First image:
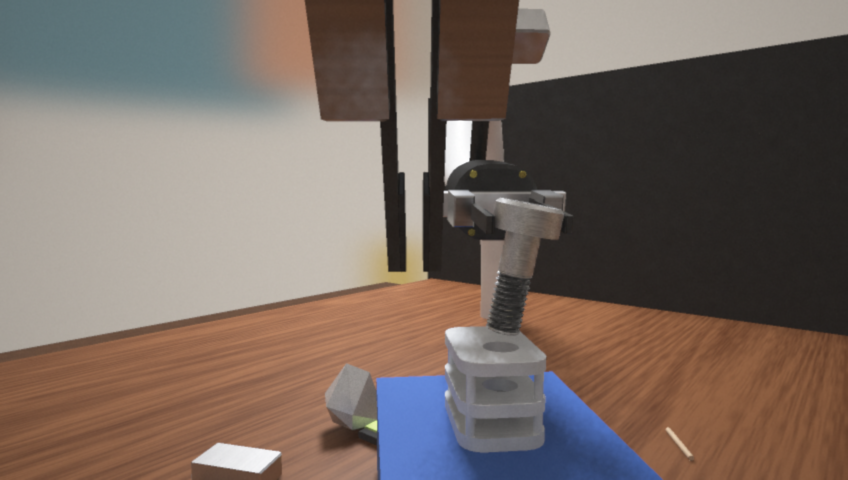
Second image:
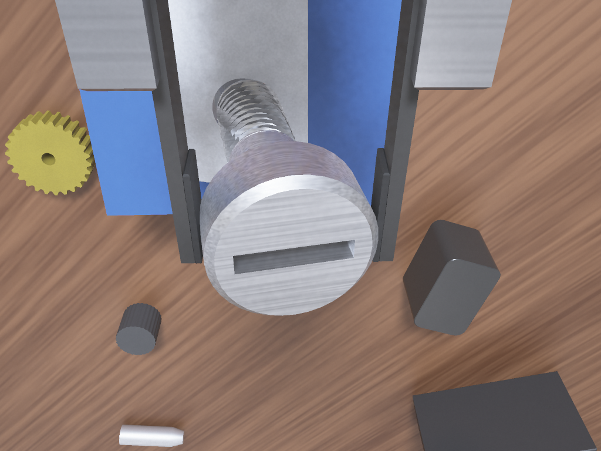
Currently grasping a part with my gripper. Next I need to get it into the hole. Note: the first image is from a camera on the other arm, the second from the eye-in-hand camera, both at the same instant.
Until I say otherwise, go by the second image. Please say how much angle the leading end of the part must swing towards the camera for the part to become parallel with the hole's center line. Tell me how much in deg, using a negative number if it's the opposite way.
-1.5

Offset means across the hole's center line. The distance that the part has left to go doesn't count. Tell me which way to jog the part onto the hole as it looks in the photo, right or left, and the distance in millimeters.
Left, 1.2 millimeters

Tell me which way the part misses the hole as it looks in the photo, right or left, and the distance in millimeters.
Right, 1.2 millimeters

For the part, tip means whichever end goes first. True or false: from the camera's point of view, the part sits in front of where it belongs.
True

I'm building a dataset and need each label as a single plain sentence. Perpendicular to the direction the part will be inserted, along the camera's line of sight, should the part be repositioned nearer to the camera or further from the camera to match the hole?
It should be repositioned further from the camera.

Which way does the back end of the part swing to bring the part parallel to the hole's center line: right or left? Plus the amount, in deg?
left, 11.0°

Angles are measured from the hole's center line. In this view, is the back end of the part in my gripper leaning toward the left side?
No
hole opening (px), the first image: [500, 346]
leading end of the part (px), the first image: [502, 329]
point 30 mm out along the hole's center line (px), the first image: [501, 294]
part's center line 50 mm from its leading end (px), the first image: [521, 244]
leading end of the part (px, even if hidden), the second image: [247, 108]
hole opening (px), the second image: [243, 108]
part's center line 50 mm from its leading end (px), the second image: [276, 196]
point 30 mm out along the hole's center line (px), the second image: [237, 149]
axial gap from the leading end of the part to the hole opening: 8.7 mm
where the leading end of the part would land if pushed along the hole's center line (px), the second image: [249, 98]
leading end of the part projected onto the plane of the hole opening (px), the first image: [502, 344]

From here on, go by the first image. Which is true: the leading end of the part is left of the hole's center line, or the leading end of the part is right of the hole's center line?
right

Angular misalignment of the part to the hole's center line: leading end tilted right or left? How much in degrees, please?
left, 11.1°

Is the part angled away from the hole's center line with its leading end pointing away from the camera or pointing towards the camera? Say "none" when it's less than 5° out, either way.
none
